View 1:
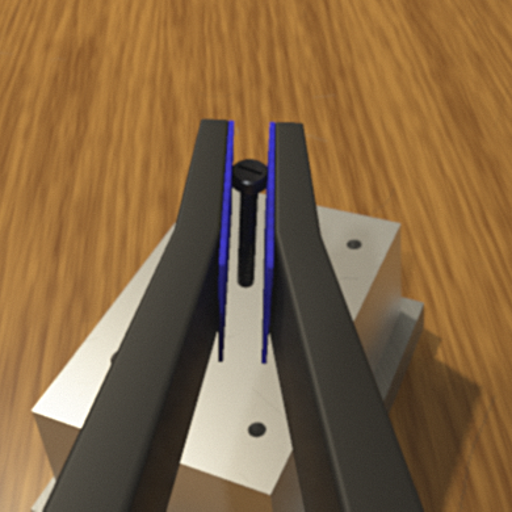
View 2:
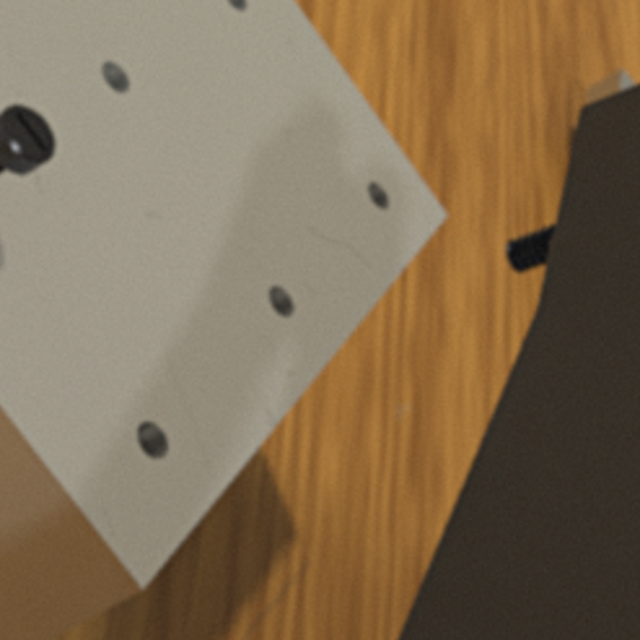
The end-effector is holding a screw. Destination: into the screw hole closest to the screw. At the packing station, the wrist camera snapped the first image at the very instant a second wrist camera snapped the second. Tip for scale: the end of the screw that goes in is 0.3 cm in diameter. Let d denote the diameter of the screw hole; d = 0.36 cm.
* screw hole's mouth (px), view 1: (257,429)
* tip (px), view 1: (245,281)
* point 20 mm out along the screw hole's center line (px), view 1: (247,358)
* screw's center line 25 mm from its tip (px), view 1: (250,171)
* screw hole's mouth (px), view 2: (152,440)
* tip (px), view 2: (514,257)
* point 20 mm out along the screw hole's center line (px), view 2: (319,342)
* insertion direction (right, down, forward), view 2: [-0.81, 0.49, 0.33]
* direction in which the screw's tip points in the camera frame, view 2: [-0.87, 0.35, 0.34]
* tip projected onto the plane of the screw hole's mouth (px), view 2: (162,462)
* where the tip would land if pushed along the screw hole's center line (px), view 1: (264,435)

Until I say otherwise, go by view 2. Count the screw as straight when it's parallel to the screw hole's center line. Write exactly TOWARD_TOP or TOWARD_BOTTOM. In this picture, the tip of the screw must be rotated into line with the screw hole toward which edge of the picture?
TOWARD_BOTTOM

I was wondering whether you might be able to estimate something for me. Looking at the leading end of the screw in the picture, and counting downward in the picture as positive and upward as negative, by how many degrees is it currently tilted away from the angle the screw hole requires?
-9°

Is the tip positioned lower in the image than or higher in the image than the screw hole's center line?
lower

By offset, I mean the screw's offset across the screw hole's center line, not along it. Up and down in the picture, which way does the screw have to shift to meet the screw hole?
Up
